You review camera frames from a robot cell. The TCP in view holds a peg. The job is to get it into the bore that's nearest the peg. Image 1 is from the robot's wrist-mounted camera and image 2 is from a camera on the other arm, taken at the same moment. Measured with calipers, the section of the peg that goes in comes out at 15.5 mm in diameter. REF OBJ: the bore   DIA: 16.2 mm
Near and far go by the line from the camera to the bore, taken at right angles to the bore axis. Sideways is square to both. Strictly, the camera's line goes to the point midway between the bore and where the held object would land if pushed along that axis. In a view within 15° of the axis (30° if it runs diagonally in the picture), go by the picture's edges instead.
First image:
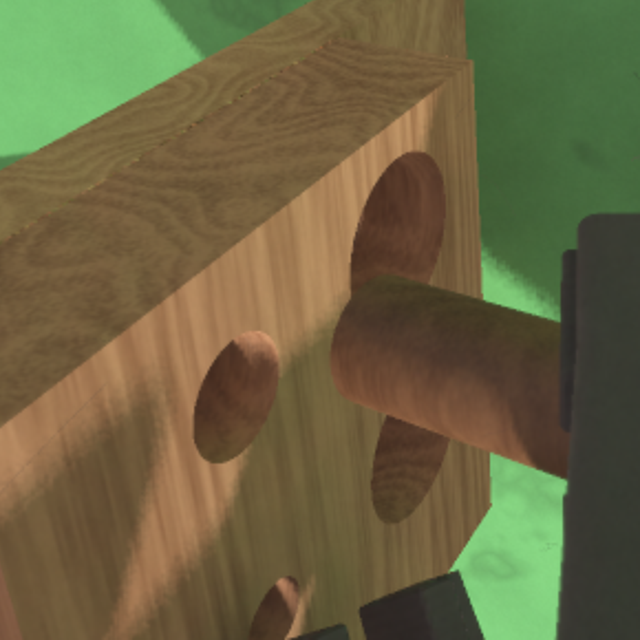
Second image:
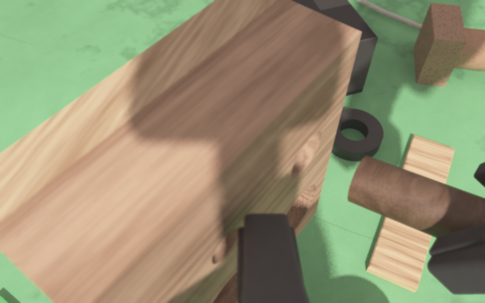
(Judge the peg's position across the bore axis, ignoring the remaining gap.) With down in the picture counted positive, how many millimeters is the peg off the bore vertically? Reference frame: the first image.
-11.0 mm
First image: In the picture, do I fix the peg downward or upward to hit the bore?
Fix it downward in the picture.
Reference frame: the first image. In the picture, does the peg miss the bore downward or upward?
It misses upward in the picture.
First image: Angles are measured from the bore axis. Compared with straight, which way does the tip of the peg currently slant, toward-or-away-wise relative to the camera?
Away from the camera
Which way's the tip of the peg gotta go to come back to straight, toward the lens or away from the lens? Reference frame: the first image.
Toward
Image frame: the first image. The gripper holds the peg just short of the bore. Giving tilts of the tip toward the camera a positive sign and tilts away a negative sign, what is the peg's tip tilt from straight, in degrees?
-10°
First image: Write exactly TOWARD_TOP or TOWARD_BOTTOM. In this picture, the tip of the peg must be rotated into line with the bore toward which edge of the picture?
TOWARD_BOTTOM
